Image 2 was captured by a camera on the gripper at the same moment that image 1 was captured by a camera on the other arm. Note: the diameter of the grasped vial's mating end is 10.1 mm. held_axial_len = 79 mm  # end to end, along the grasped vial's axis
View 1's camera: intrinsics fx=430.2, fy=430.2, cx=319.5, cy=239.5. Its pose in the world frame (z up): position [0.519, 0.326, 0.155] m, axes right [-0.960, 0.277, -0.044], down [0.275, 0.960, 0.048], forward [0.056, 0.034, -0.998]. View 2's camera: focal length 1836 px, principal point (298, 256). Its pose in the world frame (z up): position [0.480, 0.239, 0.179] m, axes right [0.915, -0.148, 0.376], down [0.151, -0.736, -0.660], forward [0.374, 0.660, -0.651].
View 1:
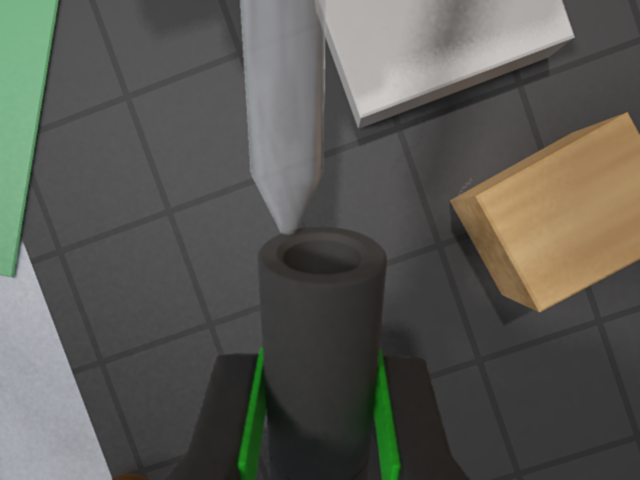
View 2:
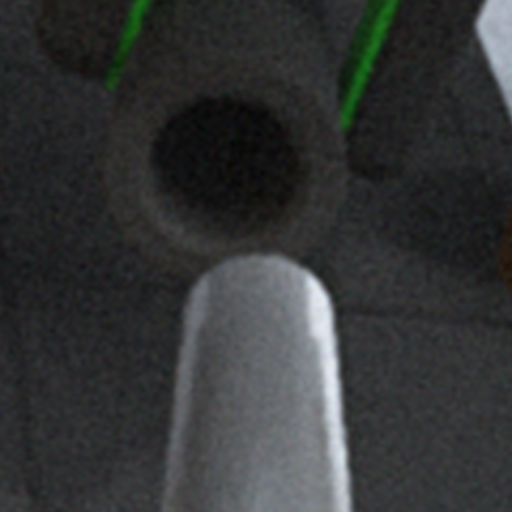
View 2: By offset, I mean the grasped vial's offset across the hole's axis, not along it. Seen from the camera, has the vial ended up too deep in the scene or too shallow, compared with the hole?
Too deep
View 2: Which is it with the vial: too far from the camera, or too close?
Too far from the camera, 7.6 mm.
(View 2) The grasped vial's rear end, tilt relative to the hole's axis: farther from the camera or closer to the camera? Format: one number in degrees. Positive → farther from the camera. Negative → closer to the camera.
0.0
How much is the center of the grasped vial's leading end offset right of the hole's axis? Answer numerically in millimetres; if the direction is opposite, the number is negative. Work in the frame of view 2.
2.8
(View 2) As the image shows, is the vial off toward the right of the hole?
Yes
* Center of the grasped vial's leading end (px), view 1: (288, 230)
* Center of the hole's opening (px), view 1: (322, 251)
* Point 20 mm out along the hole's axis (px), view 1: (324, 97)
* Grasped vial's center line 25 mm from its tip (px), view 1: (284, 46)
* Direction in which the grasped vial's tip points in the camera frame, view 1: [-0.01, 0.90, 0.43]
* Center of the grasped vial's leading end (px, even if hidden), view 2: (258, 276)
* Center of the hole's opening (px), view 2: (223, 173)
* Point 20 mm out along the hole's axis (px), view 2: (216, 275)
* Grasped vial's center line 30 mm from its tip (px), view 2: (256, 467)
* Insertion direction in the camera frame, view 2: [-0.02, -0.35, 0.94]
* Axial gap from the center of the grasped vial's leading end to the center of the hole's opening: 0.2 mm
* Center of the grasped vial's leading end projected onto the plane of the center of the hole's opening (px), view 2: (258, 275)
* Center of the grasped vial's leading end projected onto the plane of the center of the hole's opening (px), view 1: (288, 231)
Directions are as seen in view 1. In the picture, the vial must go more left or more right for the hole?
More right
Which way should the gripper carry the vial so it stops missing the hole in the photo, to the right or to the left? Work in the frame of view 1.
It should carry it to the right.
